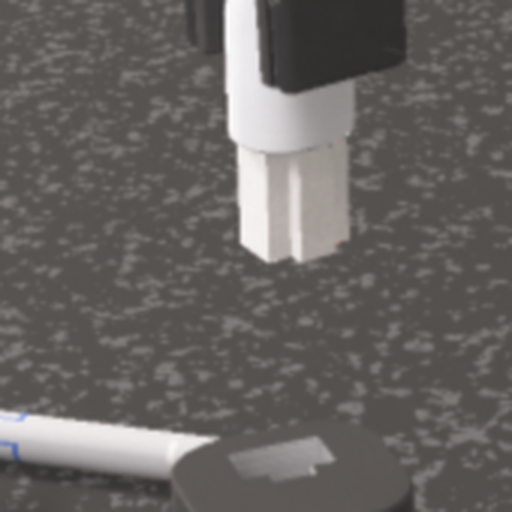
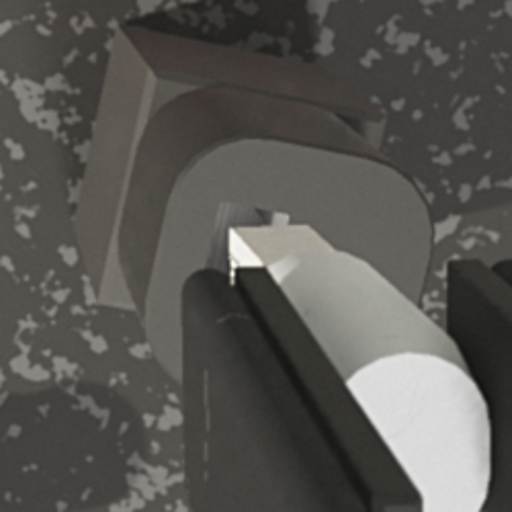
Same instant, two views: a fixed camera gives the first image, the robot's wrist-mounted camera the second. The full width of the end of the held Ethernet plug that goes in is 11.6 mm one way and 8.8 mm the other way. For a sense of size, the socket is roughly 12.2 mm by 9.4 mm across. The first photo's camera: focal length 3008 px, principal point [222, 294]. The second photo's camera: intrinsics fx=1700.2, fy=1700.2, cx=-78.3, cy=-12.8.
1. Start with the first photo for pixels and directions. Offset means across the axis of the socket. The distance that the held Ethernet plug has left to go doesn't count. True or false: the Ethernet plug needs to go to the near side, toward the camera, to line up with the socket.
True

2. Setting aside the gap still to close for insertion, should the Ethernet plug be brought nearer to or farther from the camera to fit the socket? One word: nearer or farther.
nearer

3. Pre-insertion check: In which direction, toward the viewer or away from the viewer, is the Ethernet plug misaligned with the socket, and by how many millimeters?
Away from the viewer, 5 mm

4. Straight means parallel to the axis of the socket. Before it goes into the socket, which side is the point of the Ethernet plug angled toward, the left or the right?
It's angled toward the left.

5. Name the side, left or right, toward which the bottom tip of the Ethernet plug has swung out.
left

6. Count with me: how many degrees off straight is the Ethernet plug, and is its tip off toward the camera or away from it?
2 degrees, away from the camera.

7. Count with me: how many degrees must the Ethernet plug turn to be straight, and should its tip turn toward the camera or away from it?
2 degrees, toward the camera.

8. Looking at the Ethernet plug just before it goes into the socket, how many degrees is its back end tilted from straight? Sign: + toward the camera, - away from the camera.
+2°

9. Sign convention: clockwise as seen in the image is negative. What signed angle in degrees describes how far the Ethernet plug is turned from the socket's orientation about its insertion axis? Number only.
13

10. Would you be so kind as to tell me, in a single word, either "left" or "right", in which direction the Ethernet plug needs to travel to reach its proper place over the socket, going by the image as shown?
left
